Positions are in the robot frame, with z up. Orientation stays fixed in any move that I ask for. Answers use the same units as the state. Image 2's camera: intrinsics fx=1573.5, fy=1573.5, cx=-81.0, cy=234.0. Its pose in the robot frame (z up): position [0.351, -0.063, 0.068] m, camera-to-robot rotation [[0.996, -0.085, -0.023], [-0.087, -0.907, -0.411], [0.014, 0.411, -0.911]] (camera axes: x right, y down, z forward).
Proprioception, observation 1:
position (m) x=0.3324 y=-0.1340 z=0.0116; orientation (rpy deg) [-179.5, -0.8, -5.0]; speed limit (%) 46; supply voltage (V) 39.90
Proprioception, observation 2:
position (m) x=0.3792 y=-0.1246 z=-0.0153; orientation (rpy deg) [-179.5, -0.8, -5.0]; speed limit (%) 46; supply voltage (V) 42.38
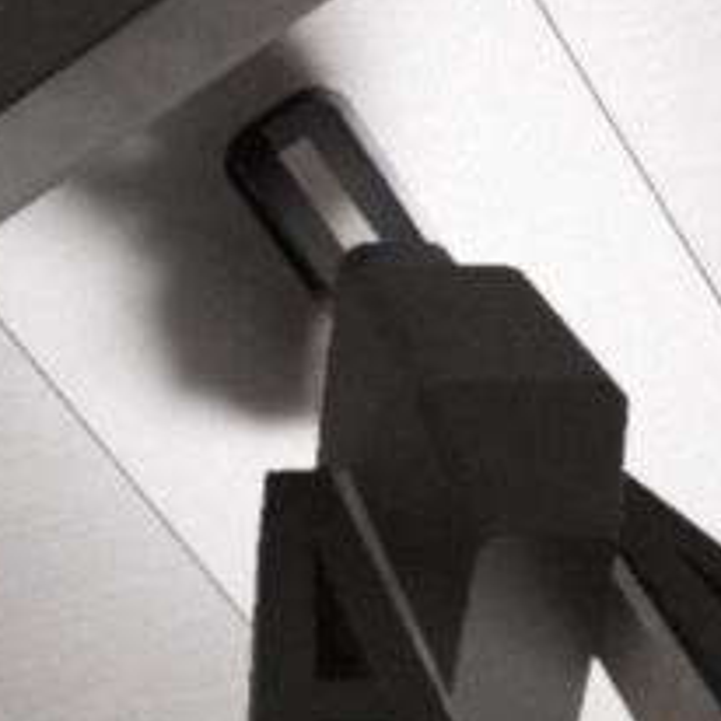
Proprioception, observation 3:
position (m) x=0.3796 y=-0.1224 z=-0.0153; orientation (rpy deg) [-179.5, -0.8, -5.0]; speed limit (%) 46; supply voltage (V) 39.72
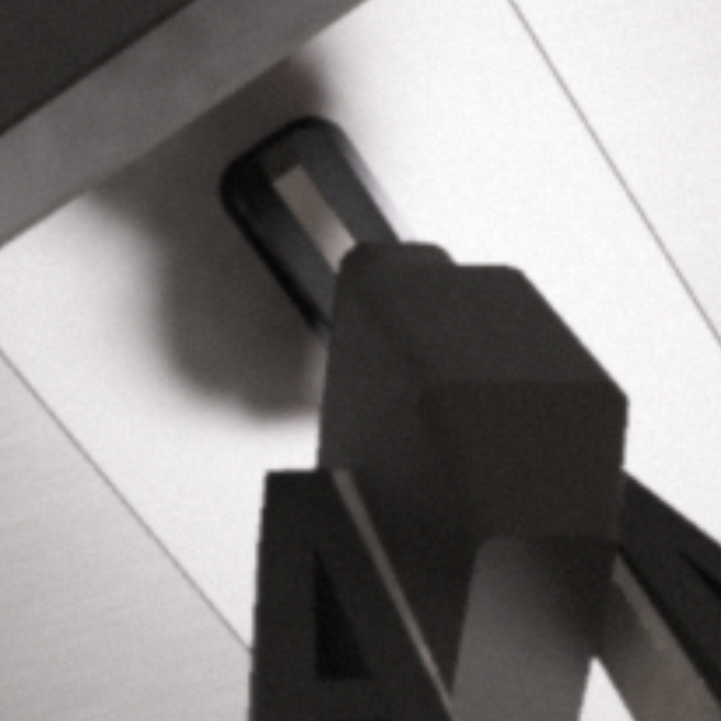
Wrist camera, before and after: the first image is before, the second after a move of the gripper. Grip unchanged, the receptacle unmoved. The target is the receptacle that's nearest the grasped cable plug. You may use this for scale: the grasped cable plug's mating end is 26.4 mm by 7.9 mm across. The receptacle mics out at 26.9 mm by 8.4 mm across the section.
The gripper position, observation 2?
x=0.3792 y=-0.1246 z=-0.0153
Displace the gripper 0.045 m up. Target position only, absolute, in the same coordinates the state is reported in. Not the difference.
x=0.3796 y=-0.1224 z=0.0297
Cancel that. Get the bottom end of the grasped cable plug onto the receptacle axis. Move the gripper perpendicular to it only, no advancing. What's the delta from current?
x=0.0016 y=0.0049 z=0.0000
